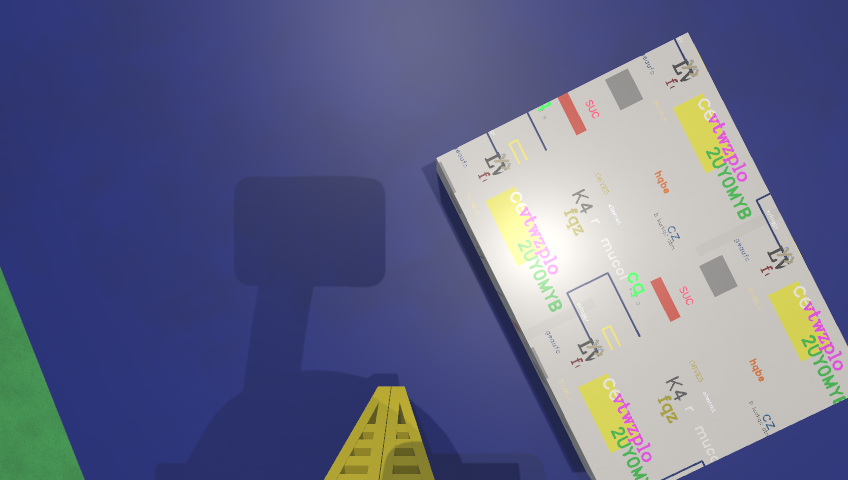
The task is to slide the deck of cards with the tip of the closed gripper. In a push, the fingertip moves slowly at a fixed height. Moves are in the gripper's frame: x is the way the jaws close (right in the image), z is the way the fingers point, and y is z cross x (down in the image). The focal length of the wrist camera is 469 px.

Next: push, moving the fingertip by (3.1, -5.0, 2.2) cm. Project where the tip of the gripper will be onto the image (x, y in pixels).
(505, 192)

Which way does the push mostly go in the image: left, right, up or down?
up

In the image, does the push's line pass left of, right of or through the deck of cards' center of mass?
Left of it

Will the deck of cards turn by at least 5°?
Yes.
